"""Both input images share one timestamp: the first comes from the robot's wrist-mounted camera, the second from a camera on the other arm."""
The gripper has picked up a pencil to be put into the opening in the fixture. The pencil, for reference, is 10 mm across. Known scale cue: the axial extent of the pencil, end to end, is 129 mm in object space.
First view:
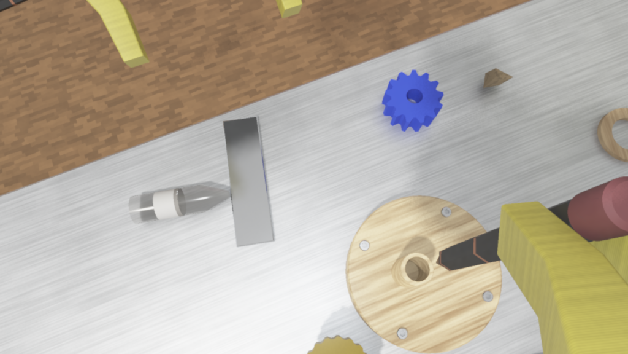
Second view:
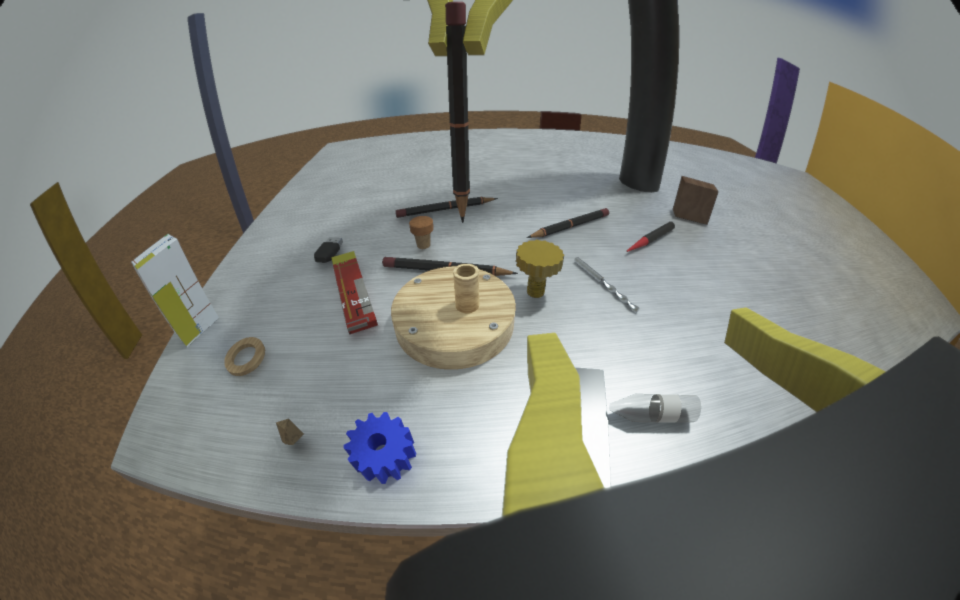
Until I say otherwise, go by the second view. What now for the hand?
It's lined up and straight, so slide it straight in.
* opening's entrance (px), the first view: [417, 269]
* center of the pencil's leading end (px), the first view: [436, 262]
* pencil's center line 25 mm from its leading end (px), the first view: [453, 257]
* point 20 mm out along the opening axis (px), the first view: [426, 266]
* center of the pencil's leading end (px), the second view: [462, 222]
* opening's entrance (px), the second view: [465, 271]
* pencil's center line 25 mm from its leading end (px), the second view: [461, 185]
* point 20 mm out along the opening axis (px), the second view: [464, 246]
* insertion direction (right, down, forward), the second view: [0.01, 0.74, 0.67]
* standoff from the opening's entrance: 38 mm
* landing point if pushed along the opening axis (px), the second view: [464, 271]
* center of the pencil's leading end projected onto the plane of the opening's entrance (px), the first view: [418, 268]
